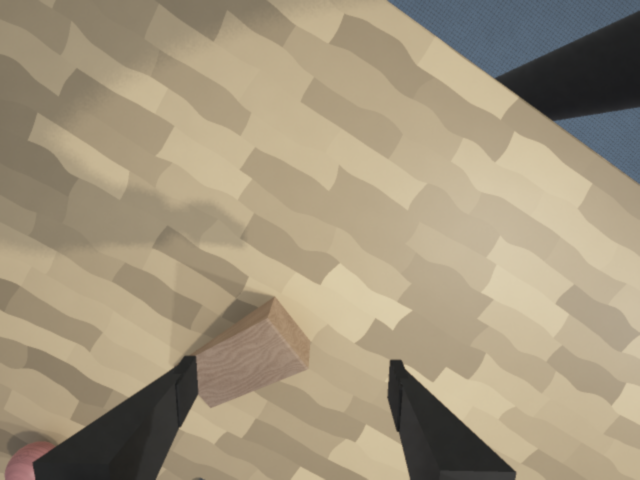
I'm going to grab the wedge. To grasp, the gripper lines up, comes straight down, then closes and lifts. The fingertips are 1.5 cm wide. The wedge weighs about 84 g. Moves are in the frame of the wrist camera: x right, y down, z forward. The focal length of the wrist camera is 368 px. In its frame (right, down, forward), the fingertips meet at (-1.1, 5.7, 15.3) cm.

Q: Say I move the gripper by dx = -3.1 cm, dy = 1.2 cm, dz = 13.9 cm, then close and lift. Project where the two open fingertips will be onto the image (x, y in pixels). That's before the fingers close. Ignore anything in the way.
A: (216, 325) and (316, 327)

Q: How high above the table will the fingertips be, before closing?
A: 2.8 cm

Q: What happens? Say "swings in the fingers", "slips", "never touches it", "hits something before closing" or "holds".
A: slips

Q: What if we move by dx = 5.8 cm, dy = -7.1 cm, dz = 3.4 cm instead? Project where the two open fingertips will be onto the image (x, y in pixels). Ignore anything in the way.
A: (333, 210) and (489, 213)

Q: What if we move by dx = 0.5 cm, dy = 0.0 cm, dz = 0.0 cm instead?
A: (210, 374) and (400, 378)
